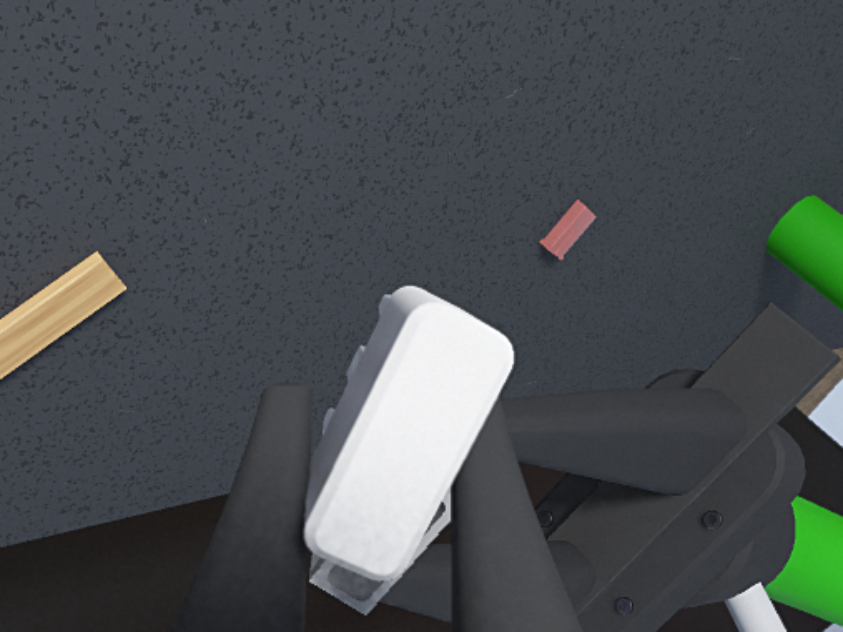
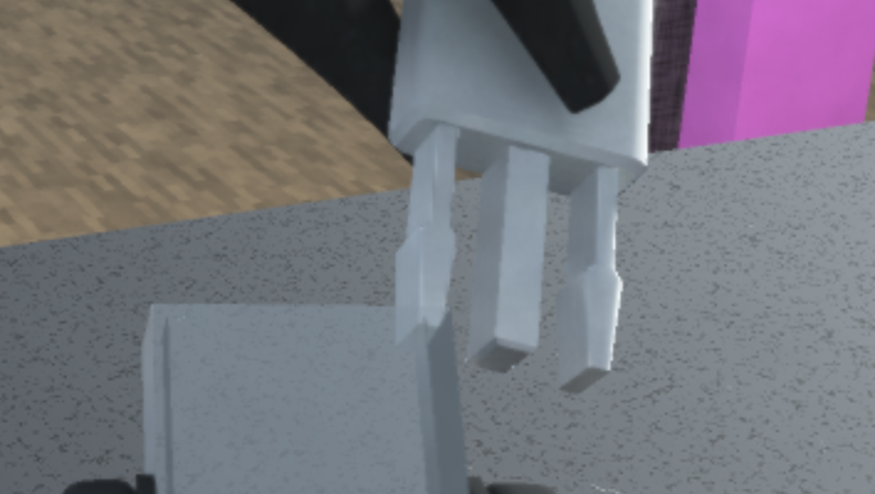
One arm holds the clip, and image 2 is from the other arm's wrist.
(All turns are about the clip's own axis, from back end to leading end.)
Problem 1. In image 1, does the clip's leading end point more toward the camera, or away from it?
Away
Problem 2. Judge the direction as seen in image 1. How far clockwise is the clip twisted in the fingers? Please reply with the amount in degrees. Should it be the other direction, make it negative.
26
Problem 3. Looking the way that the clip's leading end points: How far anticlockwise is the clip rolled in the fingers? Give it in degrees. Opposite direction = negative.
-26
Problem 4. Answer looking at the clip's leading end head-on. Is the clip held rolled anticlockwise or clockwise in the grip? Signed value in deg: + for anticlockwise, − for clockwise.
26
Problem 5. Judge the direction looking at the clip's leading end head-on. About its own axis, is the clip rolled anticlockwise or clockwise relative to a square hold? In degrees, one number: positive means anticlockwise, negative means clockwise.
26
